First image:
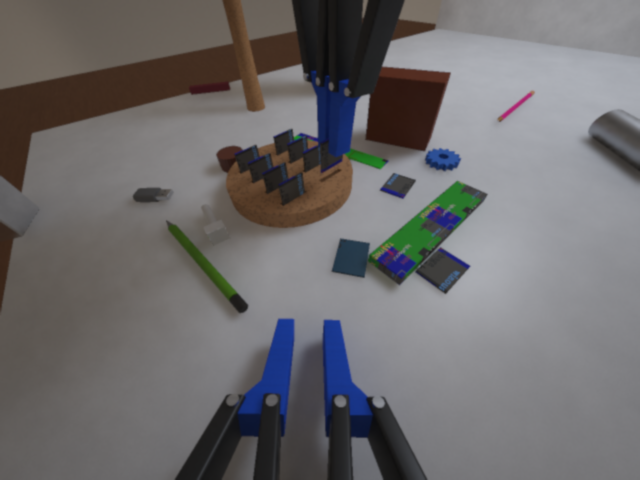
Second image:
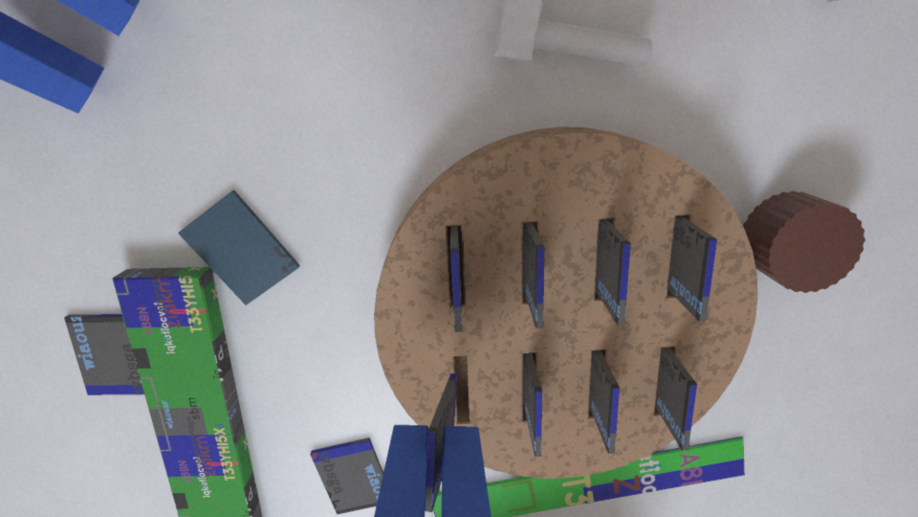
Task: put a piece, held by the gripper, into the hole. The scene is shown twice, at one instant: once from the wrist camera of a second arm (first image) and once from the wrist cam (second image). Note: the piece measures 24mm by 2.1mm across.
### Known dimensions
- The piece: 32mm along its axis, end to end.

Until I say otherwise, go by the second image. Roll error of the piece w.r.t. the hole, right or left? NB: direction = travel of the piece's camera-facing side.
Right
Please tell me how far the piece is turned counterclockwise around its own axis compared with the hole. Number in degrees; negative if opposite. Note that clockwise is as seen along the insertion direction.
-5.1
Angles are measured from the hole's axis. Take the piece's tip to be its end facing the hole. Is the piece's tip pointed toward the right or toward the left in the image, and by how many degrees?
Toward the right, 10.1°
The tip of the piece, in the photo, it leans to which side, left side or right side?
right
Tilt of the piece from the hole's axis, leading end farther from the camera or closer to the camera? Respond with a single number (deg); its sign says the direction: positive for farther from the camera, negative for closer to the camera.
6.0
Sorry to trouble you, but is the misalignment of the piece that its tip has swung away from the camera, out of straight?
Yes
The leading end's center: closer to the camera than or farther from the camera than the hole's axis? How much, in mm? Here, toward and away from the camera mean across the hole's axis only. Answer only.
Closer, 1.3 mm
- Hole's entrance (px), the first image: (330, 175)
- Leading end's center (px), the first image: (331, 166)
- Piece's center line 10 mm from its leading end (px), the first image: (331, 158)
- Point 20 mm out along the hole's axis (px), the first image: (330, 155)
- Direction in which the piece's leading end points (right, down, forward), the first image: [0.01, 0.49, 0.87]
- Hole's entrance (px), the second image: (462, 390)
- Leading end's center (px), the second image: (452, 407)
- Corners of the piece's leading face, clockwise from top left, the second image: (450, 372), (457, 373), (453, 441), (447, 440)
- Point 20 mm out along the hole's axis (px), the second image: (463, 430)
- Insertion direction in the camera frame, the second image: [-0.01, -0.35, 0.94]
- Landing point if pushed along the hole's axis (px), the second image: (452, 387)
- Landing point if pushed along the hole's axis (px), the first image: (331, 177)
